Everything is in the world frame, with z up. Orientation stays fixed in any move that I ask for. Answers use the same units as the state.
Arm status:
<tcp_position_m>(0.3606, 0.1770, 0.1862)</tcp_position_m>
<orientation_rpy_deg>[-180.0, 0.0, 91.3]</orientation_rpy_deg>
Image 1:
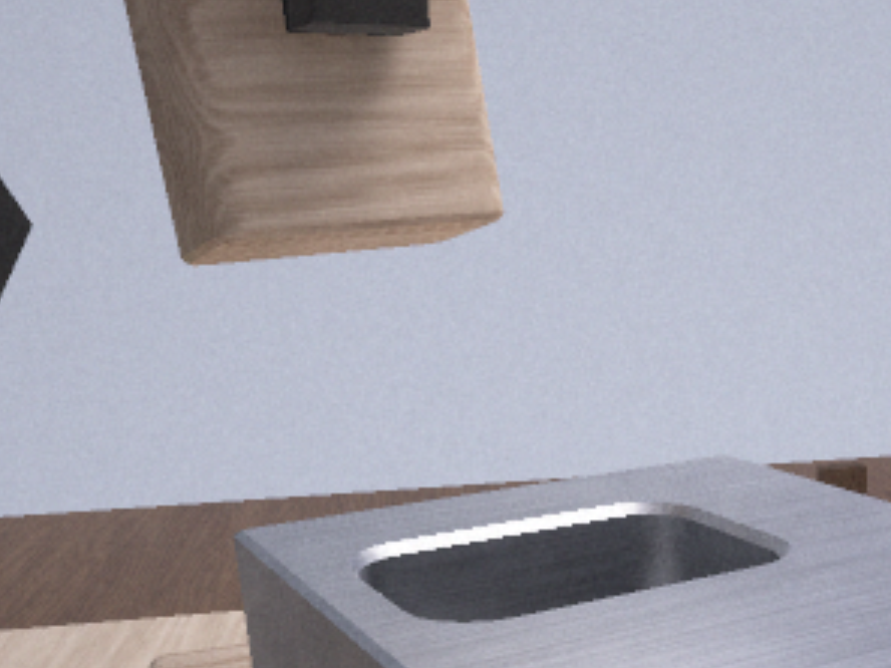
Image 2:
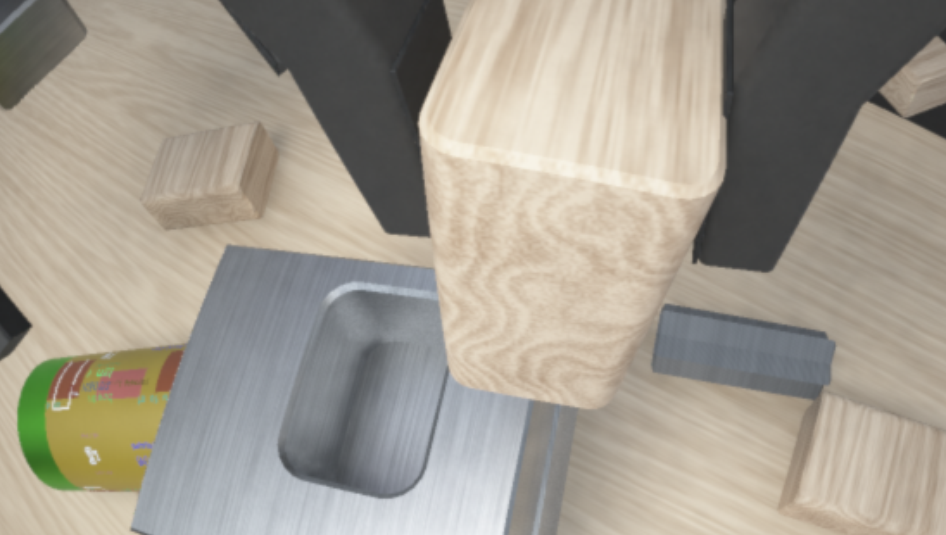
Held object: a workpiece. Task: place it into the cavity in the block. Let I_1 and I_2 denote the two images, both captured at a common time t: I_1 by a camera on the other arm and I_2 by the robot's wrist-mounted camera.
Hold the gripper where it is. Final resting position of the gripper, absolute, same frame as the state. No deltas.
(0.3606, 0.1770, 0.1862)
